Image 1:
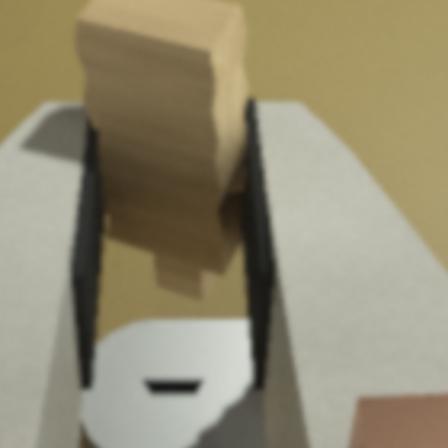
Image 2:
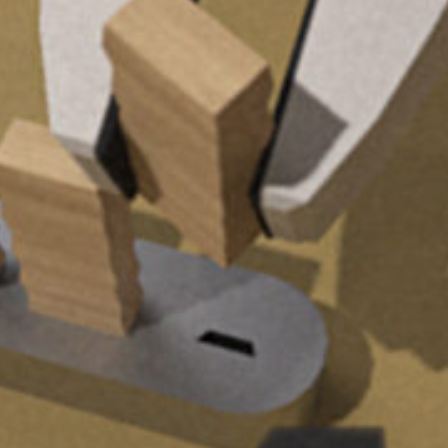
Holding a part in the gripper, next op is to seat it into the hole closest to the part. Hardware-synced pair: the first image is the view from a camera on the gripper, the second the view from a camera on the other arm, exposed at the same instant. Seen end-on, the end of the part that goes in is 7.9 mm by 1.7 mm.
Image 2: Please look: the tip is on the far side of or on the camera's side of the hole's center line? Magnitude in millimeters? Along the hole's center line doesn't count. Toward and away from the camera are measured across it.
Camera's side, 2.4 mm
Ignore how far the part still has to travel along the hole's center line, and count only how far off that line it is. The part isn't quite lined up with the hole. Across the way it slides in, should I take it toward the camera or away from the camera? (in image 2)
away
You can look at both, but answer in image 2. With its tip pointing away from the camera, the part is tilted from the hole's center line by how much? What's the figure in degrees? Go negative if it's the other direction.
11.3
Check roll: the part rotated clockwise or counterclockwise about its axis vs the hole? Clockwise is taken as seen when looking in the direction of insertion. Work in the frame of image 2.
Clockwise
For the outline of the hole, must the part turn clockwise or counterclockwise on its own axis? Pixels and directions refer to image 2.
Counterclockwise
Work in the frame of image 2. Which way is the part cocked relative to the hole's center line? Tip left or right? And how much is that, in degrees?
Right, 0.8°
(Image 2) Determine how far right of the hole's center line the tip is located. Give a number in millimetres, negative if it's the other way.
-2.1
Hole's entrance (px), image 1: (173, 387)
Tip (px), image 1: (182, 289)
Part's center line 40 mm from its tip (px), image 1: (160, 34)
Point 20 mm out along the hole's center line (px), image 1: (173, 332)
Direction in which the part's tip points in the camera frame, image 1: [0.06, 0.70, 0.71]
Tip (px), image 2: (206, 245)
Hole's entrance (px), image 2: (228, 342)
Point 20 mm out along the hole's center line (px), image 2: (224, 259)
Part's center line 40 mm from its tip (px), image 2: (187, 61)
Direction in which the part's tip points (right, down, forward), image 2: [-0.04, 0.27, 0.96]
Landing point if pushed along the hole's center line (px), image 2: (213, 358)
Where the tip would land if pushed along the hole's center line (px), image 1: (181, 367)
